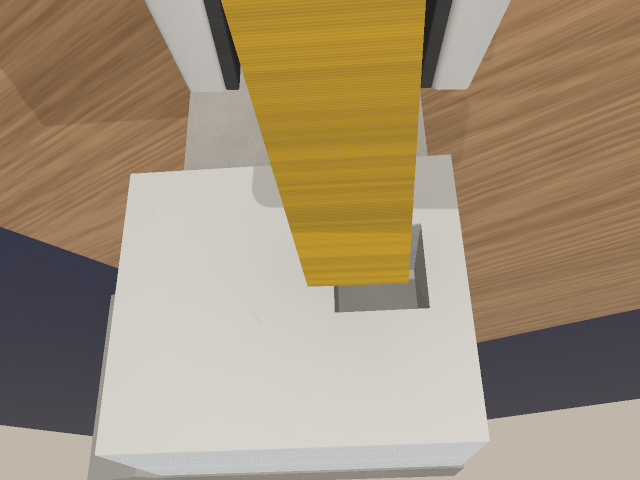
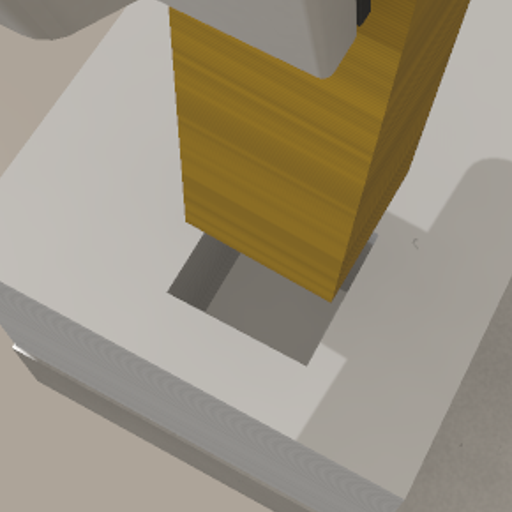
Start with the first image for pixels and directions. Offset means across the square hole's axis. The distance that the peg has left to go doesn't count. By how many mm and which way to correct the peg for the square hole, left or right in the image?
5 mm right
